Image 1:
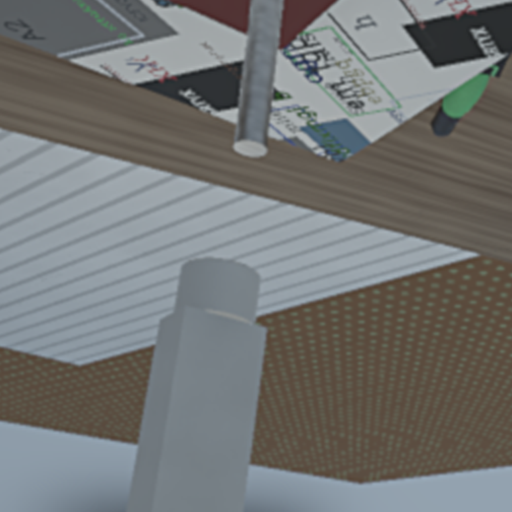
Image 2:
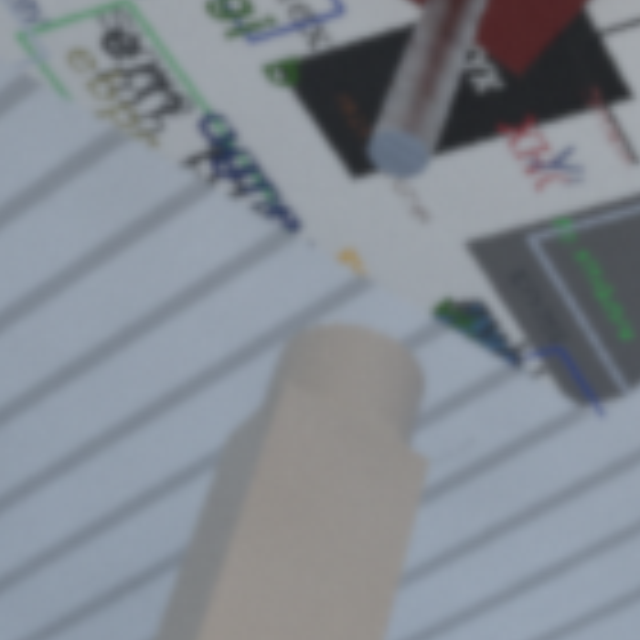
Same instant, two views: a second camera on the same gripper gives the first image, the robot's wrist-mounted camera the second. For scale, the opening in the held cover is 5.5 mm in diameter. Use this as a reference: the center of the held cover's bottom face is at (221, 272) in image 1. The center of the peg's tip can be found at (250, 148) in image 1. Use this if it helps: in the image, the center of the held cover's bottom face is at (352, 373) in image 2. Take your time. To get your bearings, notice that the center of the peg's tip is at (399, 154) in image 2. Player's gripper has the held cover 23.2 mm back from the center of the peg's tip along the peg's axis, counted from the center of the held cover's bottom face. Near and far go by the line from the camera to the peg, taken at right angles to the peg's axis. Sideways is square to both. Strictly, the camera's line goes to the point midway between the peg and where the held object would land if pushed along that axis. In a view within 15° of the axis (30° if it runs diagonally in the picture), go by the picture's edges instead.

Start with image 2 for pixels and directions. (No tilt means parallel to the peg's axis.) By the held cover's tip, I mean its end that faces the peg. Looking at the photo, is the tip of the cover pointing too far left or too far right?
It's pointing too far left.
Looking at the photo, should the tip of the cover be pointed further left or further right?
It should be pointed further right.
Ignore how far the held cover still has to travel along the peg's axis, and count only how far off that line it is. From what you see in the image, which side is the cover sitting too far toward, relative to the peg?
The right
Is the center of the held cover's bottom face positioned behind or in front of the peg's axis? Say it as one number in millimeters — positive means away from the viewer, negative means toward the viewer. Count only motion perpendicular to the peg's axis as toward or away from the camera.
4
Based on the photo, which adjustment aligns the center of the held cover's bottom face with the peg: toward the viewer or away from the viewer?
toward
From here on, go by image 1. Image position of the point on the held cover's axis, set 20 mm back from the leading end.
(201, 402)
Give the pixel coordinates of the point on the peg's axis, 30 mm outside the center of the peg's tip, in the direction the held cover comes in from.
(230, 324)
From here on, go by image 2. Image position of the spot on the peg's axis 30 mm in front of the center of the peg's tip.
(310, 391)
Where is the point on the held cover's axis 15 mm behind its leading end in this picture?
(309, 515)
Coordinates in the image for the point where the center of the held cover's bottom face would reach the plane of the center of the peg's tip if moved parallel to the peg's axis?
(416, 194)
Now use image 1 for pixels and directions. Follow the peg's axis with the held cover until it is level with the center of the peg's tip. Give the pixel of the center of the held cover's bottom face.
(238, 135)
